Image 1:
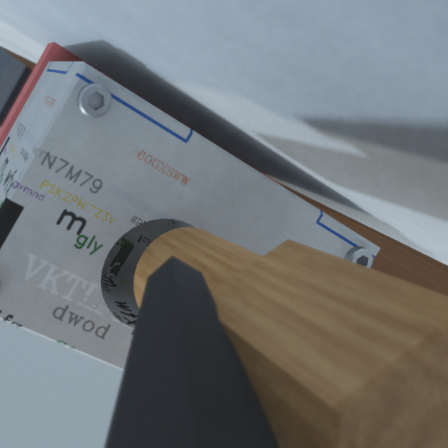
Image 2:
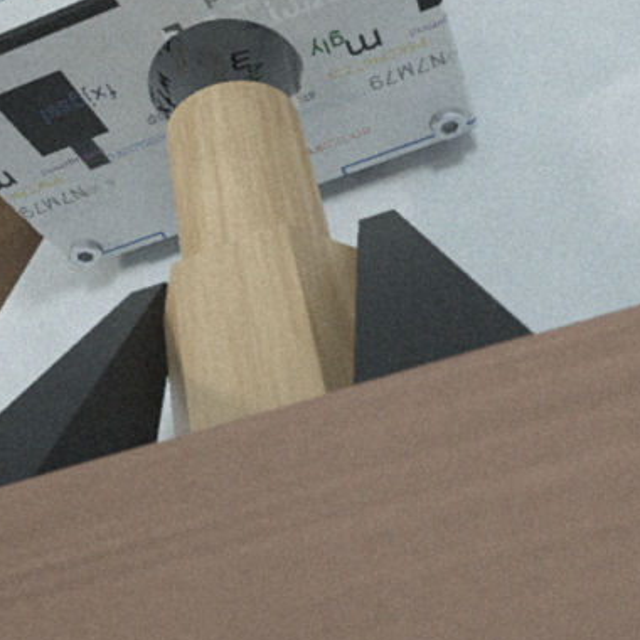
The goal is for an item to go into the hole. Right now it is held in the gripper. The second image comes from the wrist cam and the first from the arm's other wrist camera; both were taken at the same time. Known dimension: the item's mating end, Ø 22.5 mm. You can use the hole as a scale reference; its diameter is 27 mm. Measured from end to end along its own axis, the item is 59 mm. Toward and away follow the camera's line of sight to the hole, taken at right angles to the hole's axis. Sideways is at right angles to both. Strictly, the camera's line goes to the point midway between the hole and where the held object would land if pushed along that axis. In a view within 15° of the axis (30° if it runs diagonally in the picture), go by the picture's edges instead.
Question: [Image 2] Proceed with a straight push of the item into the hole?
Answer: Not yet. Swing the item's tail end 4.5° to the left and 5.9° nearer to the camera, pivoting on its leading end. Move the item 3 mm nearer to the camera. Then guide it straight in.
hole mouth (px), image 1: (159, 276)
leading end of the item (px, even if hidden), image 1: (180, 276)
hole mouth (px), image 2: (227, 85)
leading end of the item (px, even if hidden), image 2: (231, 121)
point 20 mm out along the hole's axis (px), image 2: (235, 166)
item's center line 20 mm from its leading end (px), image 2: (250, 214)
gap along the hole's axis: 6 mm
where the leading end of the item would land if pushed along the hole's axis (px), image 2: (230, 100)
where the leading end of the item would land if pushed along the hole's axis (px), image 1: (170, 266)
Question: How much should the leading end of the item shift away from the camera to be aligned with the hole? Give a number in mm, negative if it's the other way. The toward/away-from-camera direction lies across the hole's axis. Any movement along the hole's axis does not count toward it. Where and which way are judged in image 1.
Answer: 0
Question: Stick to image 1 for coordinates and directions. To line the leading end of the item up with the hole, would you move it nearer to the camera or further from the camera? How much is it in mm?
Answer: 0 mm
